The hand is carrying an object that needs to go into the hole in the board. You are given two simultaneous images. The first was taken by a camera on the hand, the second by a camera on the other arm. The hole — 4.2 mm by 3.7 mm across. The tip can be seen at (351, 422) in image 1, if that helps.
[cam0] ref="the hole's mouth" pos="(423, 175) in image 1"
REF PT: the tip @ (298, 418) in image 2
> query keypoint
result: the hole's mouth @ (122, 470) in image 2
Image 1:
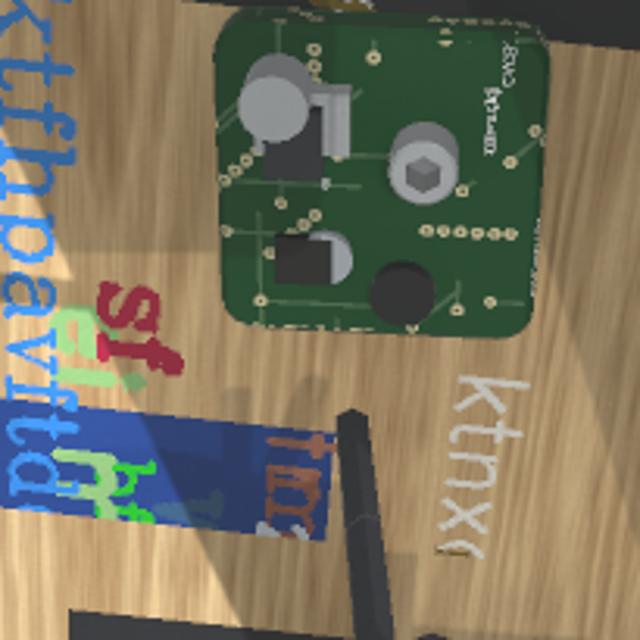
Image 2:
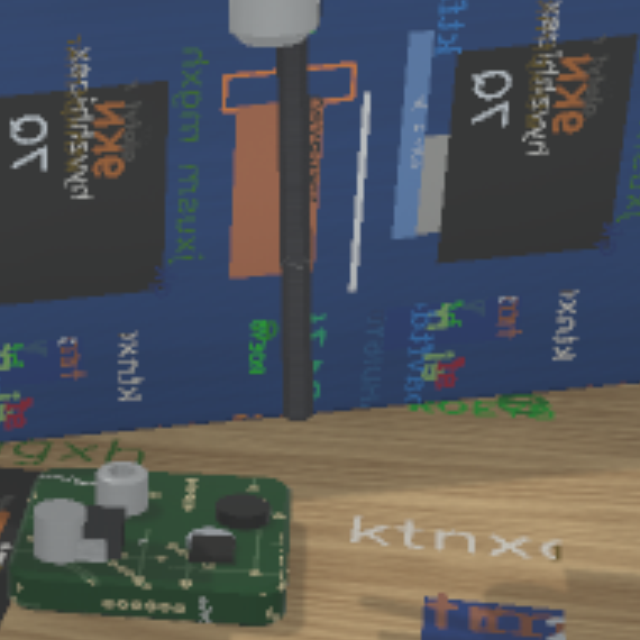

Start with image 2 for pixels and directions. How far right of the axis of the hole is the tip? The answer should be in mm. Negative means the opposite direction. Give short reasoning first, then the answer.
Tip at (298, 418), hole at (122, 470)
Gap along the axis ≈ 12.0 mm
Pushed straight in, it lands at (292, 499)
Its miss has a component of 171.5 px right
Scale that way ≈ 7.47 px/mm
Offset = 171.5 / 7.47 = 23.0 mm
Answer: 23.0
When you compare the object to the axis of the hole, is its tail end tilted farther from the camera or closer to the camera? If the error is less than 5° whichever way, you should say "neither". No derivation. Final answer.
Farther
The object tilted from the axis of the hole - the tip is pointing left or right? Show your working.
Tip at (298, 418)
30 mm back along its center line: (294, 194)
If it were straight, that would be at (312, 200)
The difference has a component of 16.4 px left
At about 8.29 px/mm, that's 16.4 / 8.29 = 2.0 mm
Its tail end leans asin(2.0 / 30) = 4° that way, so its tip points right
Answer: Right
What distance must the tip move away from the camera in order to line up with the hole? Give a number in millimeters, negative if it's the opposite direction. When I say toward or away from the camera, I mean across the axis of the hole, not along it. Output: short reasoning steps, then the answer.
Image 2: tip at (298, 418), hole at (122, 470)
Image 1: tip at (351, 422), hole at (423, 175)
Let g be the gap along the axis, d the offset away from image 2's camera, and s the offset to the right in image 2
s ≈ 23.0 mm
In image 2 it looks 7.3 mm out along the axis: 0.9 g + 0.43 d - 0.02 s = 7.3
In image 1 it looks -5.0 mm across the axis (right is positive): 1.0 d + 0.1 s = -5.0
Solving: g = 12.1 mm, d = -7.3 mm
Answer: 7.3
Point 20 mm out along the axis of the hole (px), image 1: (414, 265)
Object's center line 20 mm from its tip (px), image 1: (362, 526)
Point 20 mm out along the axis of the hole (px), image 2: (124, 340)
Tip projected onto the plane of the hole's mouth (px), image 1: (360, 362)
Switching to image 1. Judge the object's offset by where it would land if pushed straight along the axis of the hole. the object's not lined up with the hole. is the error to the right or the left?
to the left
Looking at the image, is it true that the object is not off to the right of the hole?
Yes
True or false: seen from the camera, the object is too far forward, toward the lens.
False
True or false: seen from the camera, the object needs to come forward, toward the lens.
True
